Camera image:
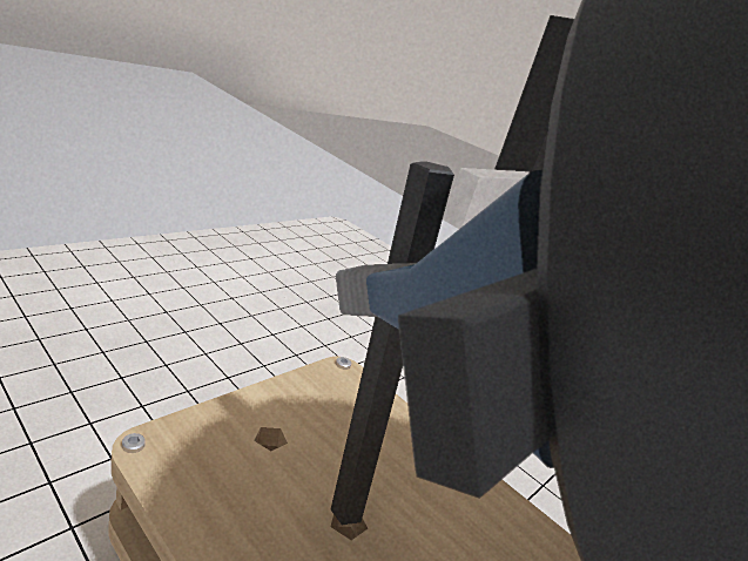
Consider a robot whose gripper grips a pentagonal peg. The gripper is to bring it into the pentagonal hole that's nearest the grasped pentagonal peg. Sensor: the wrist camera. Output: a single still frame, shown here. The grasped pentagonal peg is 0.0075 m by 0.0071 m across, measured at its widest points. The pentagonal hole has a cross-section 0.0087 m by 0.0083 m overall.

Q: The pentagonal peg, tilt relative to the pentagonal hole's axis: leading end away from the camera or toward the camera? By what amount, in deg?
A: 1° toward
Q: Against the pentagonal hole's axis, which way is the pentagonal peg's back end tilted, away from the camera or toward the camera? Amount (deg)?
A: 1° away
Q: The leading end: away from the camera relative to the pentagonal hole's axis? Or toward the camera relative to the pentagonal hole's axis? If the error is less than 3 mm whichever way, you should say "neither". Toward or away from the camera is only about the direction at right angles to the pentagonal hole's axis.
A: neither
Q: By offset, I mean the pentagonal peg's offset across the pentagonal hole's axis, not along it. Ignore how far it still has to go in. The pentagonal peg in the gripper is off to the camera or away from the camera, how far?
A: Away from the camera, 1.4 mm.
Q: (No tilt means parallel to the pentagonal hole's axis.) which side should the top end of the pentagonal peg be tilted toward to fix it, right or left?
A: right
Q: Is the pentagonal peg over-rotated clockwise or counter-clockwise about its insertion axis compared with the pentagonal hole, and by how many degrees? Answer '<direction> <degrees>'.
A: clockwise 27
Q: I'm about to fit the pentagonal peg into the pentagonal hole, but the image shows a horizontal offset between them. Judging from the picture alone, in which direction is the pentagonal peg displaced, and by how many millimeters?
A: Left, 1.0 mm.
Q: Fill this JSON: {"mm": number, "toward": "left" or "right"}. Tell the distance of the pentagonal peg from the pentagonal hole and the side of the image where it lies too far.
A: {"mm": 1.0, "toward": "left"}
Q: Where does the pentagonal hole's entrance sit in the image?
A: (348, 522)
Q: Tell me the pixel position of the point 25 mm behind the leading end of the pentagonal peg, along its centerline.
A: (368, 427)
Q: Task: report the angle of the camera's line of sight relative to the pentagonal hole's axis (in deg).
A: 41
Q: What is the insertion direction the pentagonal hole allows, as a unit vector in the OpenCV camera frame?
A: [-0.22, 0.87, 0.44]
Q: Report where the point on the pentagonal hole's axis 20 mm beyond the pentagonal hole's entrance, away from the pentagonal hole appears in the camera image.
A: (370, 458)
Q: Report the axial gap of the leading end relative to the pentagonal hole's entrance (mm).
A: 0.9
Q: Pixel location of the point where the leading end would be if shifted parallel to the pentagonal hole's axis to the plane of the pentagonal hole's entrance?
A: (346, 515)
